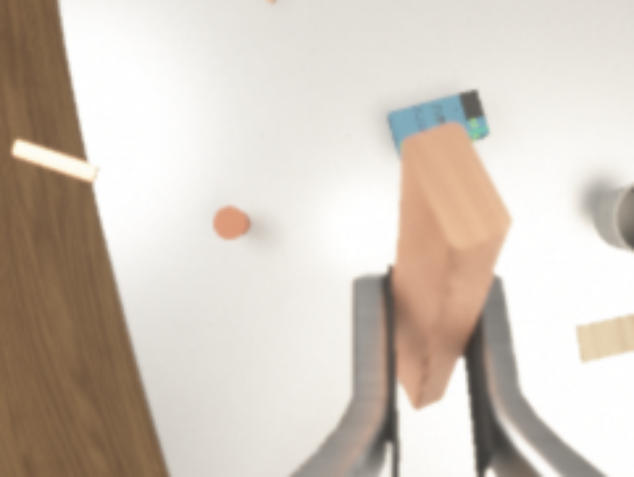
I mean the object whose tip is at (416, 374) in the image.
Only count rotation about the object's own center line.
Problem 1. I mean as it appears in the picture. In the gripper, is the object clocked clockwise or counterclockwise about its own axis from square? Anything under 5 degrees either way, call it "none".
Counterclockwise
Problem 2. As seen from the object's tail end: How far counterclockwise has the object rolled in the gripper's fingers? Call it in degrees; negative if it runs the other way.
22
